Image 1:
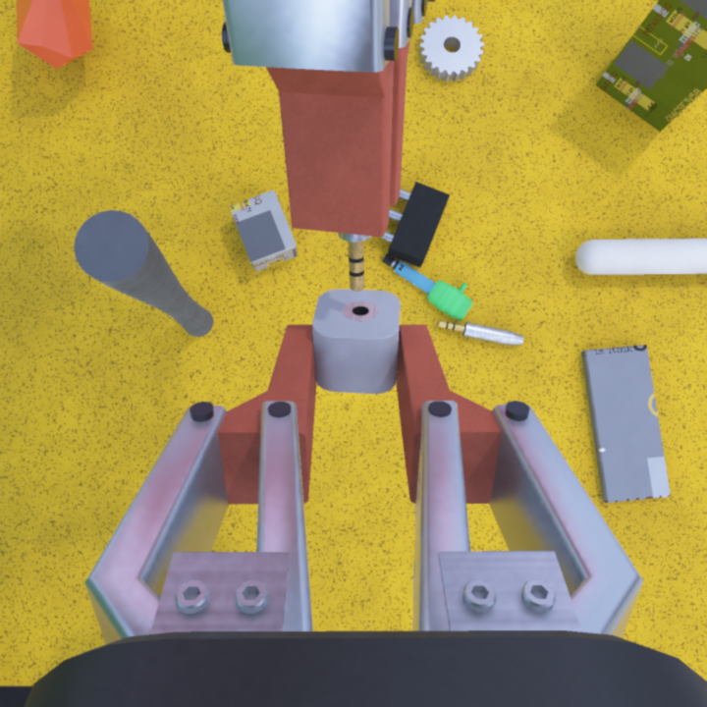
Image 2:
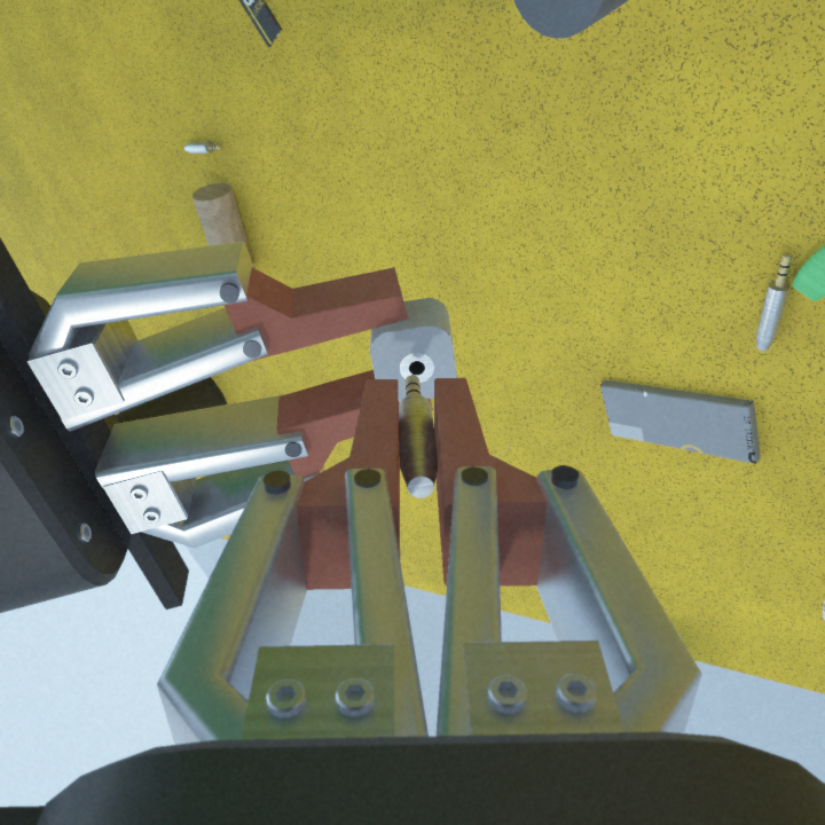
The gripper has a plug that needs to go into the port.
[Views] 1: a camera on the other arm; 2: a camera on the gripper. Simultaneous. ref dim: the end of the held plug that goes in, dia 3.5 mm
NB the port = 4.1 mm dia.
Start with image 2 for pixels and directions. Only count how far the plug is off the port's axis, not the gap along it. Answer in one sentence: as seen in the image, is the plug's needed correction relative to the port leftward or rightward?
Its needed correction is rightward.

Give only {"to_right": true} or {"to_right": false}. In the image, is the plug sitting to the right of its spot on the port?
{"to_right": false}

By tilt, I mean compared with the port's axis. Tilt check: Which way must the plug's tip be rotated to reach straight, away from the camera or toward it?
The tip must be rotated 2° toward the camera.

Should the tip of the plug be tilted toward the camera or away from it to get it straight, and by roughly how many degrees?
Toward the camera, 2°

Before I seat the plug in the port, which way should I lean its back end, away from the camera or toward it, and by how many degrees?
Away from the camera, by 2 degrees.
